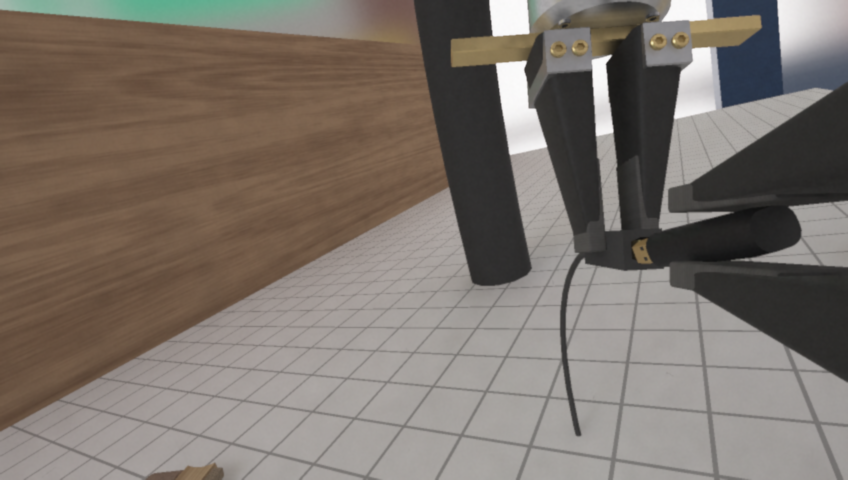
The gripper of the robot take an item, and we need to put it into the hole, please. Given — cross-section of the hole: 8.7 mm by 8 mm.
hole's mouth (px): (643, 249)
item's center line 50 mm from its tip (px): (766, 229)
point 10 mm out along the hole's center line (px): (657, 250)
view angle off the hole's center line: 25°
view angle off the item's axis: 30°
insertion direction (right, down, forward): [0.05, 0.00, 1.00]
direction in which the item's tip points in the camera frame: [-0.03, 0.13, 0.99]
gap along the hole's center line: 3.7 mm
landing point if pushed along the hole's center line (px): (639, 251)

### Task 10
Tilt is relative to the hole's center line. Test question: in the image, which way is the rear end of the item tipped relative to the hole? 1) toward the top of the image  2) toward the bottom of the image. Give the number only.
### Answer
1

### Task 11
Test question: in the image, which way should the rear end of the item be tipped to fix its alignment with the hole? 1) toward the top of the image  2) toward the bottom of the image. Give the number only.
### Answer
2

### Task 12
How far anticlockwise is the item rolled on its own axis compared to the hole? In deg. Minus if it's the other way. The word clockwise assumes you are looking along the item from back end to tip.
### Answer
15

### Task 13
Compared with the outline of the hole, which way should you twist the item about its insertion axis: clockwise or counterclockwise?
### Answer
Twist it clockwise.

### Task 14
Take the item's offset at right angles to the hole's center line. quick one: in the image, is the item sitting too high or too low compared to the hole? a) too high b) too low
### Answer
b

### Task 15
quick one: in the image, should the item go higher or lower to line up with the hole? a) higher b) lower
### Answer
a

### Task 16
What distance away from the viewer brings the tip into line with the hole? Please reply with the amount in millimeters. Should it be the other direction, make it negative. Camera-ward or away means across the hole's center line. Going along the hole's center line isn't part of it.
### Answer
1.2

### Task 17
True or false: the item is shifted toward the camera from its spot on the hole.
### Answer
True

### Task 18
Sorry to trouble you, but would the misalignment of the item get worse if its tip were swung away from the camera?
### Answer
No
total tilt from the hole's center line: 9°
